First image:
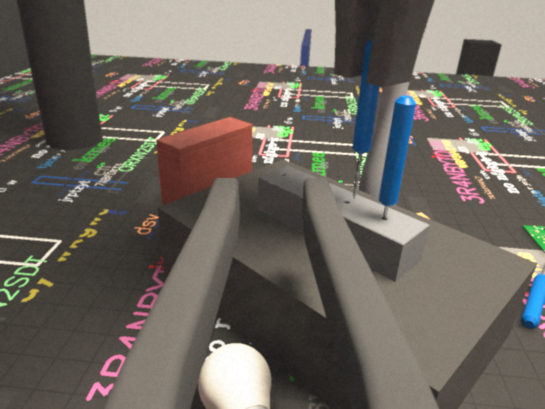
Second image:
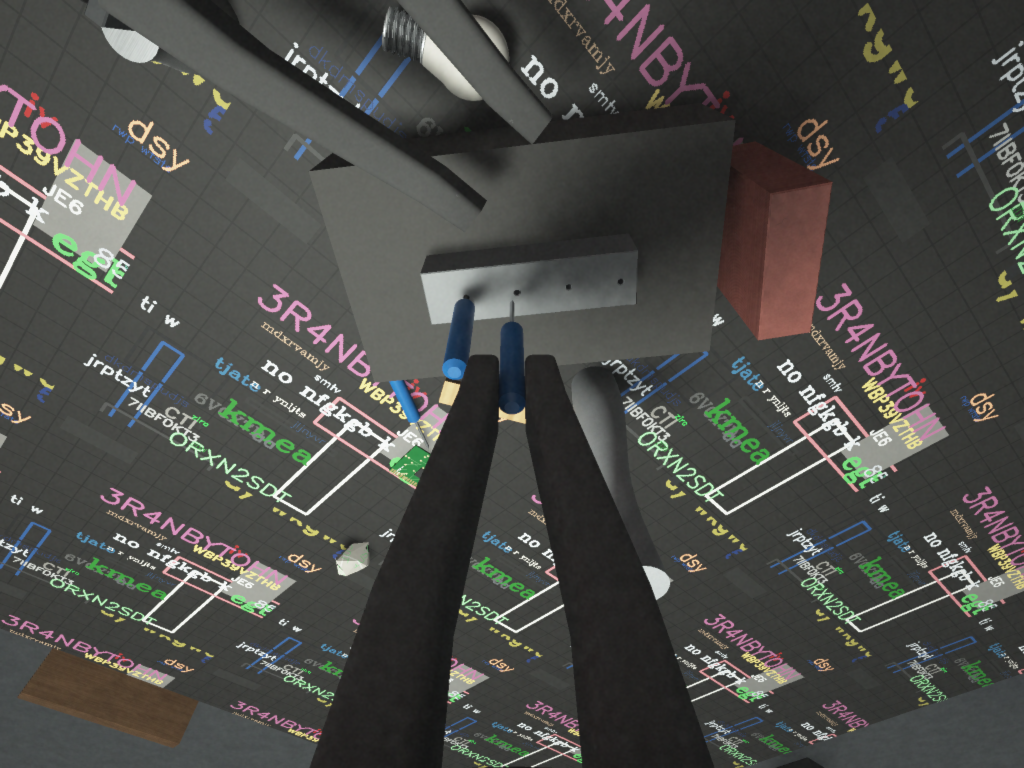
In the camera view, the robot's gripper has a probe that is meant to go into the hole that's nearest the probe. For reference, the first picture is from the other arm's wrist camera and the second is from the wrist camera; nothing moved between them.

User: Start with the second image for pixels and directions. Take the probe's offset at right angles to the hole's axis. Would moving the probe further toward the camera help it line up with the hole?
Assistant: Yes
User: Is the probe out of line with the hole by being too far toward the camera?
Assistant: No
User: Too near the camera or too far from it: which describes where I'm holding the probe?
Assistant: Too far from it.
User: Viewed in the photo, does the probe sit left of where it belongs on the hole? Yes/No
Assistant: Yes
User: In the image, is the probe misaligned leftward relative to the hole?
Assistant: Yes
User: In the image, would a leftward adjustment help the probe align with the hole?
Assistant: No
